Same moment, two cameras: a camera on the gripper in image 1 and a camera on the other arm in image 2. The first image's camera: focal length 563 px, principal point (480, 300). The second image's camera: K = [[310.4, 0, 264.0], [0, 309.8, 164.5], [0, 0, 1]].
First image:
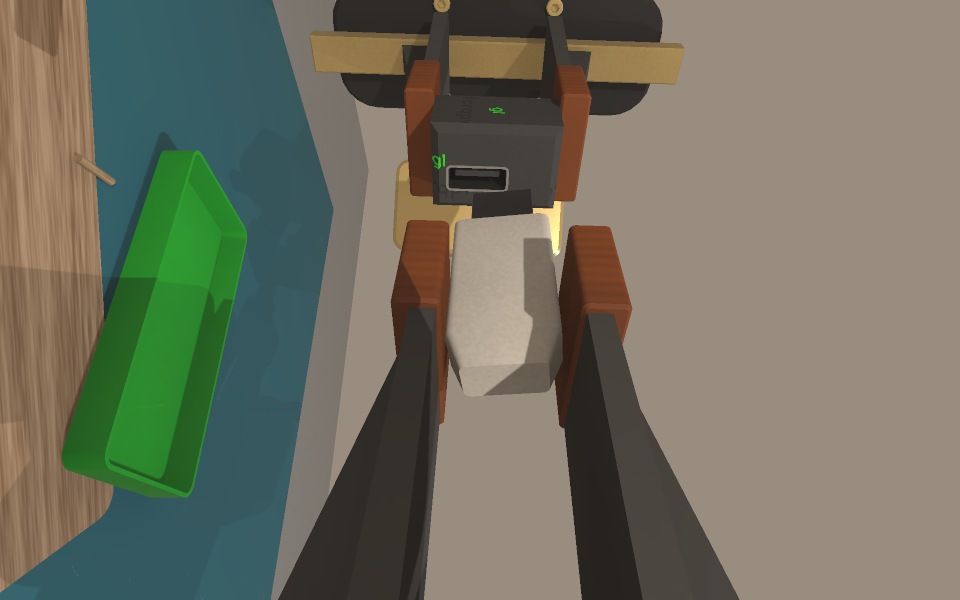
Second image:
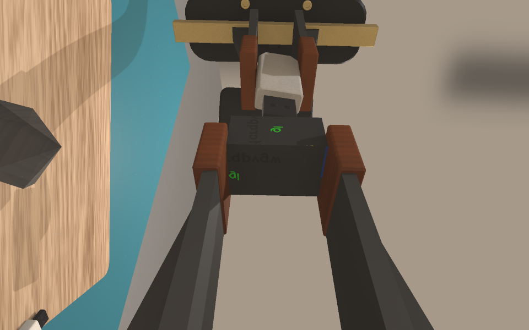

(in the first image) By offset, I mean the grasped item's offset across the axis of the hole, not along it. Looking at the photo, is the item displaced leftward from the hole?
No

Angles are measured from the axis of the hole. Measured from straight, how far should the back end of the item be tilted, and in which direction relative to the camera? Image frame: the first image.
2°, toward the camera

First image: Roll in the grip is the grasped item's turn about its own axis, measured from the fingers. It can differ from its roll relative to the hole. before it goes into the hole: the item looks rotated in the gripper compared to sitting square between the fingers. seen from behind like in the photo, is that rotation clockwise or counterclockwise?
counterclockwise

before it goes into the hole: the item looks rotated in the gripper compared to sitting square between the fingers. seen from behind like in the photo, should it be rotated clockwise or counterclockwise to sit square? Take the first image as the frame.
clockwise

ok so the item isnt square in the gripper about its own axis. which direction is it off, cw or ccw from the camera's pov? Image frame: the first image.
ccw

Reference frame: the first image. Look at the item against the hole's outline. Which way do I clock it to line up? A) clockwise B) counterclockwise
A

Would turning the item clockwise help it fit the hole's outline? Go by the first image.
Yes.
